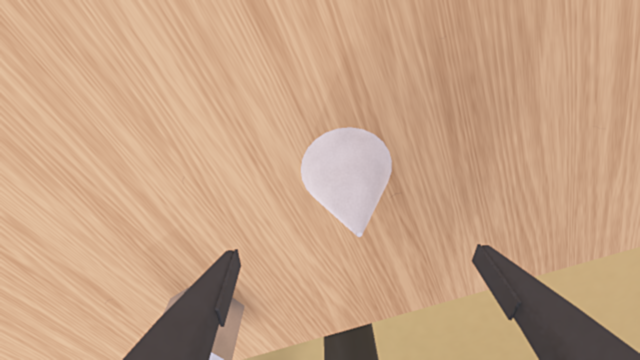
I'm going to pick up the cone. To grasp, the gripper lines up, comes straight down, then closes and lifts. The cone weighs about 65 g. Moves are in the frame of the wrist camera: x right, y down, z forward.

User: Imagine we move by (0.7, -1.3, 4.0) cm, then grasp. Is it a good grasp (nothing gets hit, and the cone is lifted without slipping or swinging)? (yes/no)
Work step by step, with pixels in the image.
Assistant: Open fingertips: (272, 214) and (448, 210)
Their height above the table: 4.7 cm
Way in: clear.
The fingers overlap it by 2.0 cm from their tips.
Width at the pads: 1.9 cm
Once gripped, the pads press on it about 25° from head-on.
Weight: about 65 g
Center of mass: (348, 183), 0.1 cm horizontally from the middle of where it's gripped
The pads can hold that.
Answer: yes
